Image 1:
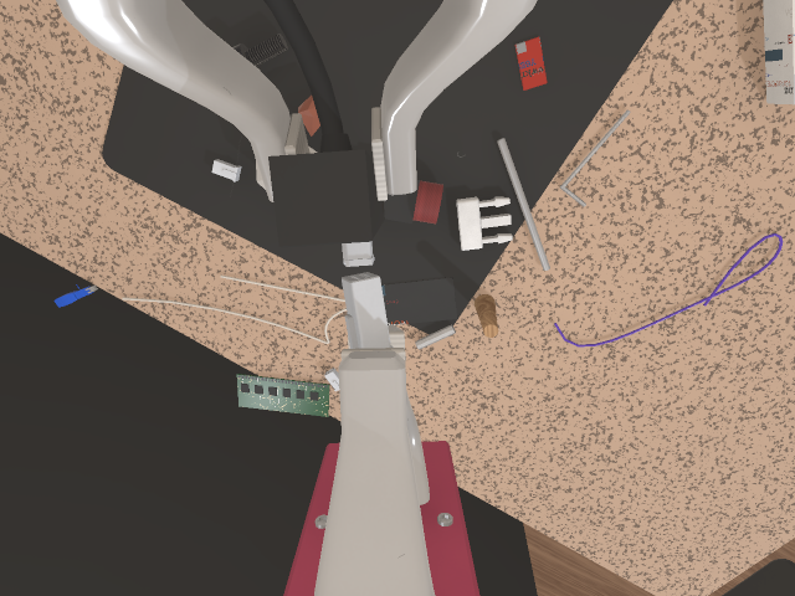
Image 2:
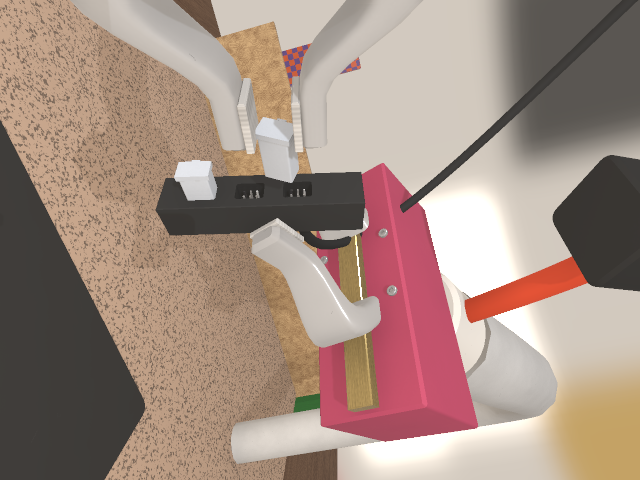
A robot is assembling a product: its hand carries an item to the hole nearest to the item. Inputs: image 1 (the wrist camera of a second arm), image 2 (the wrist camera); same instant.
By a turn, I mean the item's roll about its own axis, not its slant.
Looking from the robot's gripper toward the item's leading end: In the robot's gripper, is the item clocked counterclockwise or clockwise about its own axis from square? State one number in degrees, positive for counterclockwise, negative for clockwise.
-20
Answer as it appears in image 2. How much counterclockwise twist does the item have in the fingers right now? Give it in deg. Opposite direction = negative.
-20
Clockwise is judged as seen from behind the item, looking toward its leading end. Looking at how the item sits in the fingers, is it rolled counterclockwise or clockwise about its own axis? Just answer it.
Clockwise
